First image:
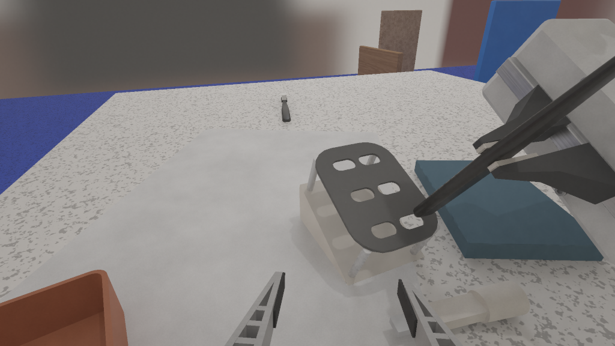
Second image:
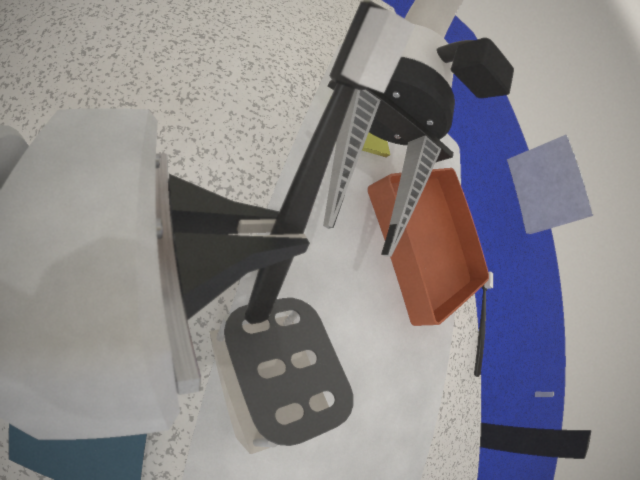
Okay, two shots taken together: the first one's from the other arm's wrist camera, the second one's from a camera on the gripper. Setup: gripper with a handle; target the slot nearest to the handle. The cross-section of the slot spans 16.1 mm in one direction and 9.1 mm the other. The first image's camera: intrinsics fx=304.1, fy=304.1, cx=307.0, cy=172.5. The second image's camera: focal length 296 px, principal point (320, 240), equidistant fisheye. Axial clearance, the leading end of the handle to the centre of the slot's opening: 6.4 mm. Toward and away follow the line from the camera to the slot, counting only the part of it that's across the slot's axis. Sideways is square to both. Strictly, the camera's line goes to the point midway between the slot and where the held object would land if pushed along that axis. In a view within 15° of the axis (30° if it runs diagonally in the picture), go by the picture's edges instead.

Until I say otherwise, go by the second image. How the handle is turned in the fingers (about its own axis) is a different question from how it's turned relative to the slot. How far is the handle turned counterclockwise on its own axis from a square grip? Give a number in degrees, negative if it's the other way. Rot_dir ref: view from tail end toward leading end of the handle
0
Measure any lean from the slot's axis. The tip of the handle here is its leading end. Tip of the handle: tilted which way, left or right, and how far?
4° to the right
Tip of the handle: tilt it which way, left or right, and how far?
4° to the left
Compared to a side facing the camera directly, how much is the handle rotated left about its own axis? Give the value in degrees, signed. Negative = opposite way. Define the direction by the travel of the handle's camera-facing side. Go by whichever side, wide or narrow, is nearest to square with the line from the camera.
-34
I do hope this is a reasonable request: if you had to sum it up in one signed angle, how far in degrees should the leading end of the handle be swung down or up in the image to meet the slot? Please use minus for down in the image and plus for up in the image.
+10°
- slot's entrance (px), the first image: (412, 220)
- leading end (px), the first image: (419, 213)
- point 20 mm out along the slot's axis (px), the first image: (427, 200)
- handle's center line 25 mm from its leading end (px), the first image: (445, 194)
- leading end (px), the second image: (255, 320)
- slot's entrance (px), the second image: (256, 324)
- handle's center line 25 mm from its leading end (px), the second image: (265, 291)
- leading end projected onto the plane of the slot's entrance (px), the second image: (252, 325)
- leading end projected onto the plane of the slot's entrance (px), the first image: (415, 219)
